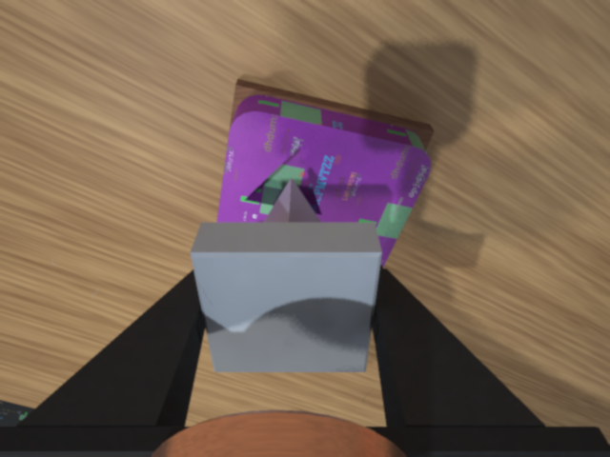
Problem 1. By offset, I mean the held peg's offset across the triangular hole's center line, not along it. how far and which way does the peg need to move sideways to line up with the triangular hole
2.4 mm left

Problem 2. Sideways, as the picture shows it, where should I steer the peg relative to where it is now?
Further left

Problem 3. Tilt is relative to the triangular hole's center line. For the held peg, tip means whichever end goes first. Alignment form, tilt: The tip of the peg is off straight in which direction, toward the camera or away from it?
The tip is off straight by 3.5° away from the camera.

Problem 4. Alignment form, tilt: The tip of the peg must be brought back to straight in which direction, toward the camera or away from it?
The tip must be brought back 3.5° toward the camera.

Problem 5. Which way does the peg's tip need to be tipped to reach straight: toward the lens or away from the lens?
Toward the lens, by 3.5°.

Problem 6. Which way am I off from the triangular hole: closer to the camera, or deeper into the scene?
Closer to the camera.

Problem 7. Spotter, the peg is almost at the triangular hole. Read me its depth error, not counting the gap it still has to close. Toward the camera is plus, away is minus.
+3.9 mm

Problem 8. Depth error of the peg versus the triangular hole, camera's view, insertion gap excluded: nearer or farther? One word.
nearer

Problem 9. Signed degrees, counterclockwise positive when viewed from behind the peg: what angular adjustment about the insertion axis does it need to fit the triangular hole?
-13.6

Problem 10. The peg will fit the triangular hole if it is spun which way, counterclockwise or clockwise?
clockwise

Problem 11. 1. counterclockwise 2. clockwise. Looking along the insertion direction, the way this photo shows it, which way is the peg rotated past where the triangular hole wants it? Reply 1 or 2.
1
